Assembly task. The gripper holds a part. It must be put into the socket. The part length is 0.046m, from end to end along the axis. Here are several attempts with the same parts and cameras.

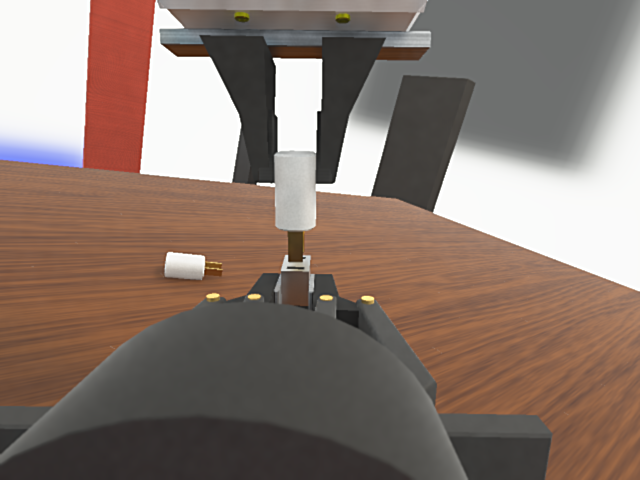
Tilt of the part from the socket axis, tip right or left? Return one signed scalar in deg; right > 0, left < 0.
0
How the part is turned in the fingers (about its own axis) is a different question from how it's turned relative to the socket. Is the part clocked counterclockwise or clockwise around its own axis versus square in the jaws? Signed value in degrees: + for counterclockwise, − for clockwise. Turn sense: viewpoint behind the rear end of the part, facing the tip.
0
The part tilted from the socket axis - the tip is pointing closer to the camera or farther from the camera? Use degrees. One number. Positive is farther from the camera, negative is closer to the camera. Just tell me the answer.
0
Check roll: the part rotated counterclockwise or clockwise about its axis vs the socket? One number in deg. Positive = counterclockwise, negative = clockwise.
0
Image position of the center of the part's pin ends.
(296,256)
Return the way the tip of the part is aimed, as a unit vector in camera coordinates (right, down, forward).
[-0.01, 0.95, 0.30]
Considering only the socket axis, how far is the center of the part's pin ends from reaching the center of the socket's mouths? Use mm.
2.7 mm

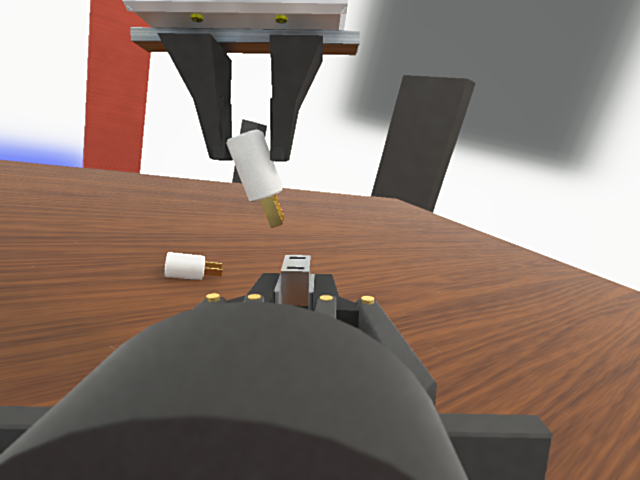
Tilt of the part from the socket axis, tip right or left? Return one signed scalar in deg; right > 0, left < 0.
20
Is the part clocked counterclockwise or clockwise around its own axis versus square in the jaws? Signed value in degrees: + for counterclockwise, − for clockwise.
2
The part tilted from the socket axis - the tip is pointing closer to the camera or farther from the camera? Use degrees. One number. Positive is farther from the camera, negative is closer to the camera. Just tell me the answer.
-6
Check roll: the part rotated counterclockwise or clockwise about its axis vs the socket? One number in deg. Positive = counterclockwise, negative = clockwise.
2
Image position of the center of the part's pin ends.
(278,223)
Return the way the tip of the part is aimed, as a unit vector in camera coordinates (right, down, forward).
[0.33, 0.92, 0.22]
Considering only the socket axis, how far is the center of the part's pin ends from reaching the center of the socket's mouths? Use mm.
10.9 mm

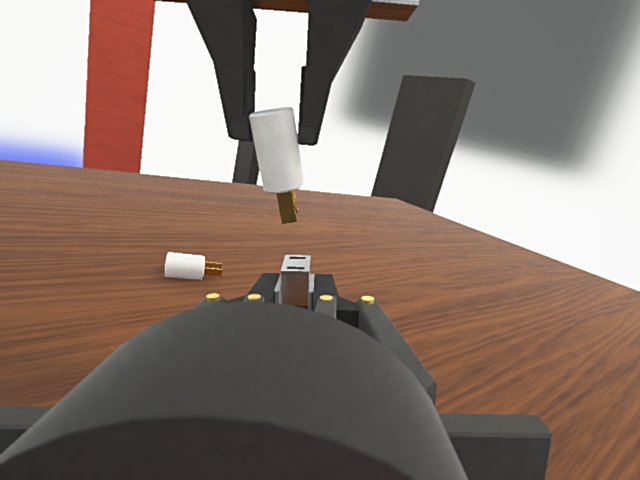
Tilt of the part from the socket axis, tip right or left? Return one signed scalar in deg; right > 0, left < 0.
9
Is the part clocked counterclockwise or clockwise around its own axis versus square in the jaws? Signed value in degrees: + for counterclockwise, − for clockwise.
1
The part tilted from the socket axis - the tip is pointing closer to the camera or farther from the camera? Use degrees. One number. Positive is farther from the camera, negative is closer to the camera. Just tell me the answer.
5
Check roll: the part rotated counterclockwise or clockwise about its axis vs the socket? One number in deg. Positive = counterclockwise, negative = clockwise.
1
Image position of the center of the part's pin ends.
(290,218)
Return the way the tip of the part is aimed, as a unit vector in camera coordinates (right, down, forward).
[0.13, 0.91, 0.39]
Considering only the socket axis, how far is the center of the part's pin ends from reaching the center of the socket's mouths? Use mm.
19.5 mm

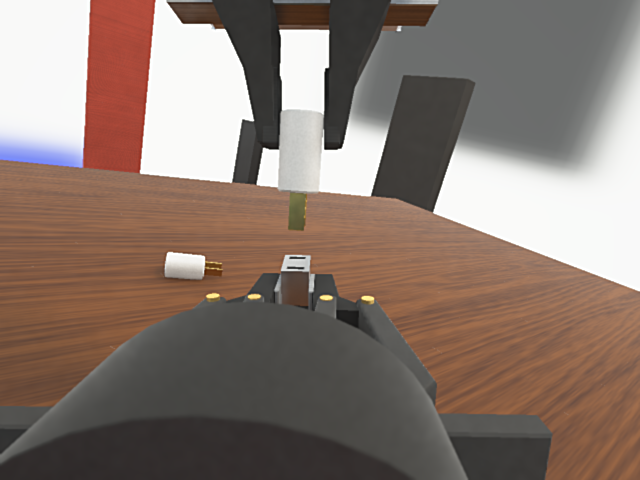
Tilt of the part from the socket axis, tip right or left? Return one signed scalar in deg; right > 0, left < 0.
-3
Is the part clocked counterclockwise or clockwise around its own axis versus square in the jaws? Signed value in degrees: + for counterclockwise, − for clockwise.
0
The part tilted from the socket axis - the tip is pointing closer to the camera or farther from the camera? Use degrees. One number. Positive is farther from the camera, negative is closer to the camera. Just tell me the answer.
-8
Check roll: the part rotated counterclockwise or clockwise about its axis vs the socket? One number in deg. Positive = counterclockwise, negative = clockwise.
0
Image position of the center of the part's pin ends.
(297,228)
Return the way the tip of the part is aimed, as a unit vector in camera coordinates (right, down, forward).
[-0.06, 0.98, 0.16]
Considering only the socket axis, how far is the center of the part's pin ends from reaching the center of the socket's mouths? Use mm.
17.8 mm

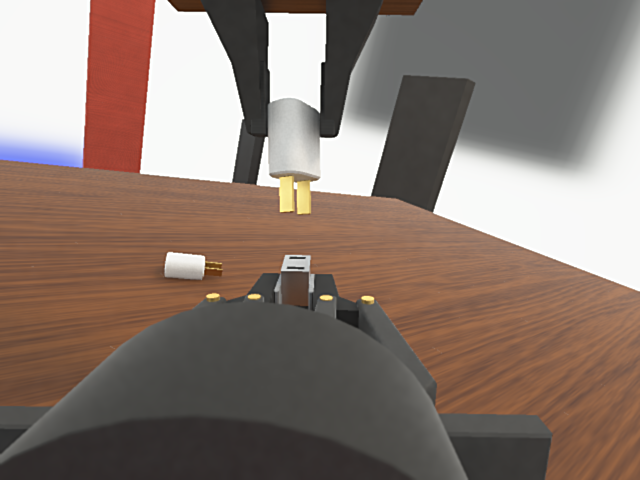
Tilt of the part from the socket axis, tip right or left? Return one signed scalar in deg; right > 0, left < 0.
1
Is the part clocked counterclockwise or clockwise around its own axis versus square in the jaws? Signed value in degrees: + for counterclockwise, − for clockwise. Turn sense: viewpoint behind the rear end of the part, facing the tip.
-31
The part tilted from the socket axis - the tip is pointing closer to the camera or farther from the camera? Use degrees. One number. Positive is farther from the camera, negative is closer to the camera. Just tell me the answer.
-19
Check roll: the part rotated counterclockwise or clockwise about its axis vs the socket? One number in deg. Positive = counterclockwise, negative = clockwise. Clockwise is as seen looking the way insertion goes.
-31
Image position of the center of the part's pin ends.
(295,213)
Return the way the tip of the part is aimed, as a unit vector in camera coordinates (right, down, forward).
[0.02, 1.00, -0.02]
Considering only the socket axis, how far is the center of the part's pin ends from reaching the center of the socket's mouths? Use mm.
22.6 mm

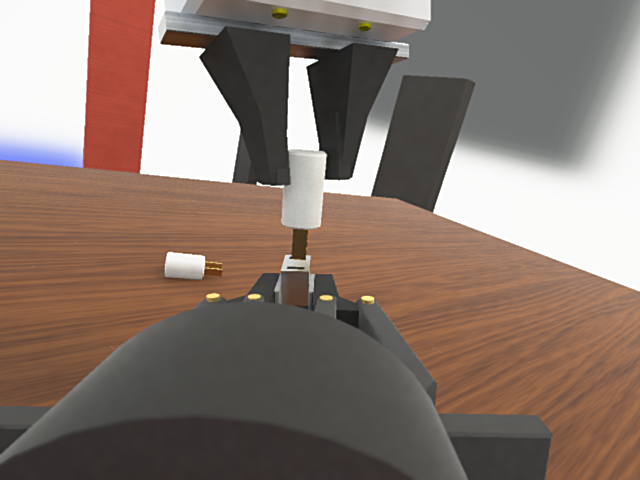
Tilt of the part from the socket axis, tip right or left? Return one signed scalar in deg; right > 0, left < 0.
-4
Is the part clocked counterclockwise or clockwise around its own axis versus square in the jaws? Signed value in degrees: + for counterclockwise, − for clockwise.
-31
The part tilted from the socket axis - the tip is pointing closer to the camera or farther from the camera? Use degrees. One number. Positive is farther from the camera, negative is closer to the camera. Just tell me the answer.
0
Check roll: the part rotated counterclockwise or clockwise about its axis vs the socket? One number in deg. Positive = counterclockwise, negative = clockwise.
0
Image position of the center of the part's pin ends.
(299,254)
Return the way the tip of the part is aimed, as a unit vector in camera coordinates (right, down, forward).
[-0.08, 0.95, 0.30]
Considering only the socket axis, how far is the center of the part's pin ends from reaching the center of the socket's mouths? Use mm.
3.1 mm
